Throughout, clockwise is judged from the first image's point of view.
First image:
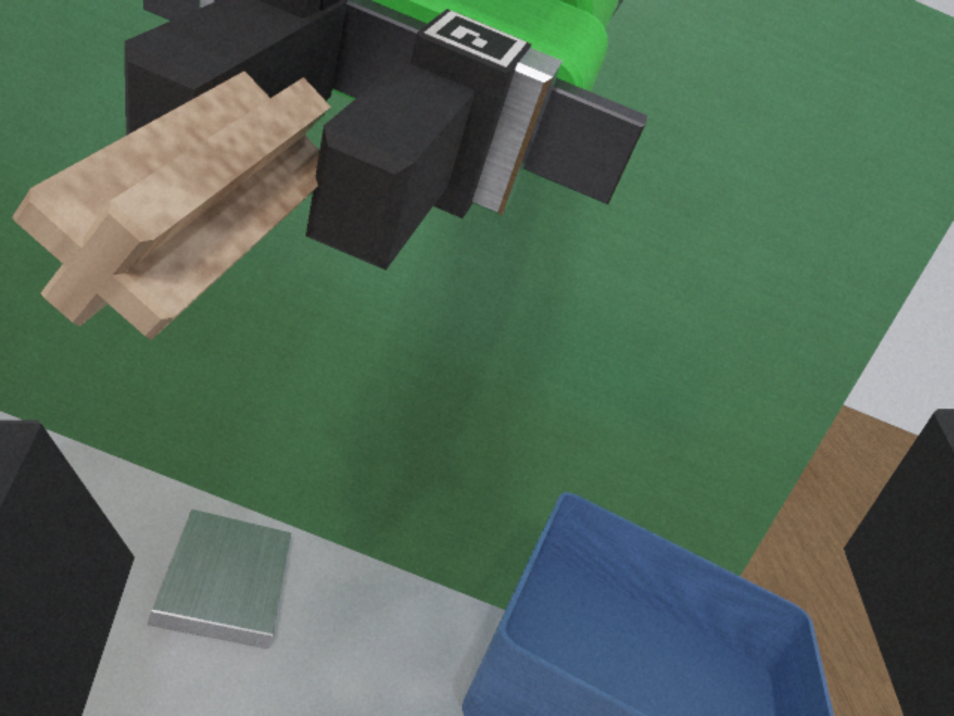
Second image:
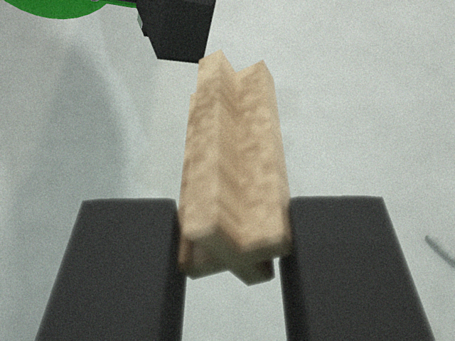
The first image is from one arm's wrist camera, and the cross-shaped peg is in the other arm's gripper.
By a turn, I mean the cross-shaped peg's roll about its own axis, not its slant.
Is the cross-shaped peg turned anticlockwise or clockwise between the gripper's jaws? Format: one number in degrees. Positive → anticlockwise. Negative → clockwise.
-29

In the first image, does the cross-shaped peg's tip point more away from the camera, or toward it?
toward

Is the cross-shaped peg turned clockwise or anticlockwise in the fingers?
clockwise
